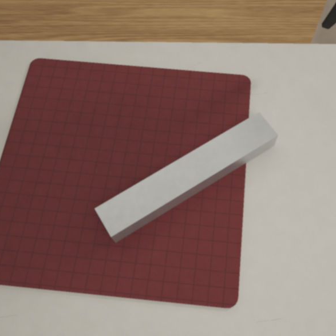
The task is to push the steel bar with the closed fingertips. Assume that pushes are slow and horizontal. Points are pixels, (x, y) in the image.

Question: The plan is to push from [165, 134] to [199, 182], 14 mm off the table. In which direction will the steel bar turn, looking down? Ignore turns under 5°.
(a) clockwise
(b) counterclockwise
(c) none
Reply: a
